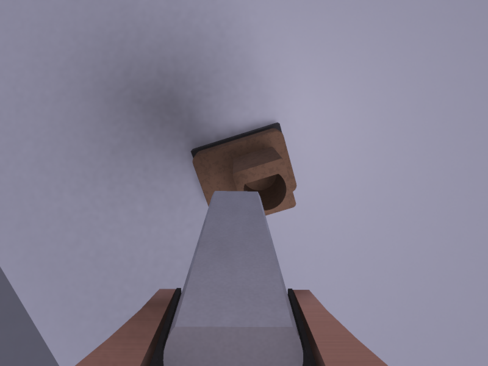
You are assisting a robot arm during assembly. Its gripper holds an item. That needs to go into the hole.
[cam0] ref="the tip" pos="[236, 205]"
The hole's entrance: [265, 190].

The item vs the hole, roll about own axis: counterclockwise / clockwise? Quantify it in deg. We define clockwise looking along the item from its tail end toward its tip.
Clockwise, 18 deg
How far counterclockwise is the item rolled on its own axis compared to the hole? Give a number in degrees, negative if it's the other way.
-18
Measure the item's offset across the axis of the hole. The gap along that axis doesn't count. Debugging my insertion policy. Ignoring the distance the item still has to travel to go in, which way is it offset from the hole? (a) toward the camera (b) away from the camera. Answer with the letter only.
a
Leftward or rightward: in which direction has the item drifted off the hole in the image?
Leftward
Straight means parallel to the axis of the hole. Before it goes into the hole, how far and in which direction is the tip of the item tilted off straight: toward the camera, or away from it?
3° away from the camera
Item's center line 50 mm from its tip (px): [235, 249]
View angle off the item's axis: 17 deg
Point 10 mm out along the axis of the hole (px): [266, 195]
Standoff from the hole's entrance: 34.0 mm
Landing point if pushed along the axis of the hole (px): [235, 185]
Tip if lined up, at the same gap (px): [272, 210]
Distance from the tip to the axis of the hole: 18.4 mm
